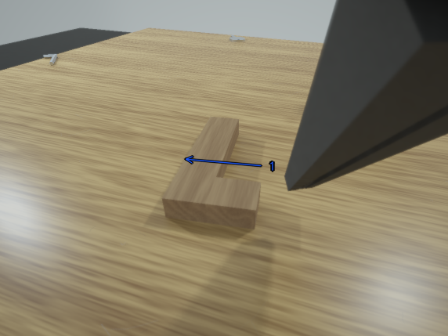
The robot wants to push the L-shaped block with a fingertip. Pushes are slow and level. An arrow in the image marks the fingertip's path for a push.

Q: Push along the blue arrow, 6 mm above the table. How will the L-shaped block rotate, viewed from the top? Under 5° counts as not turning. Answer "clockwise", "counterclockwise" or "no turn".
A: counterclockwise
